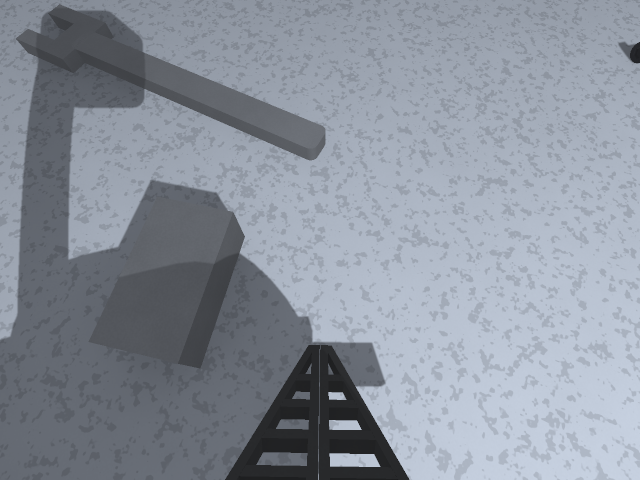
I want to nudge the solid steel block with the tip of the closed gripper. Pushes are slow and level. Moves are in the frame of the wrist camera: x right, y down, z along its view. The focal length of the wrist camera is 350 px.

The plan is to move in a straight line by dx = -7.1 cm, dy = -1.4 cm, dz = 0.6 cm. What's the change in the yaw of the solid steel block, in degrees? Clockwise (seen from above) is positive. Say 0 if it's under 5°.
40

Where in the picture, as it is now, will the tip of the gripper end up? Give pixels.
(148, 311)

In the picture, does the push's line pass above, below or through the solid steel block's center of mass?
Below it

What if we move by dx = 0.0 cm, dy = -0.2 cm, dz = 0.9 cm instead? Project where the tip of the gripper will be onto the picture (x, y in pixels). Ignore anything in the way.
(319, 338)

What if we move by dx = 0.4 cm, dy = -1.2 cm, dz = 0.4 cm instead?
(330, 317)

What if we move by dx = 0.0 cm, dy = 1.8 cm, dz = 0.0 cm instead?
(319, 395)

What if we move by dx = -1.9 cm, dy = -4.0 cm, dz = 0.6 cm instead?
(274, 249)

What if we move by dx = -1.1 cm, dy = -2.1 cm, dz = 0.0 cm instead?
(291, 297)
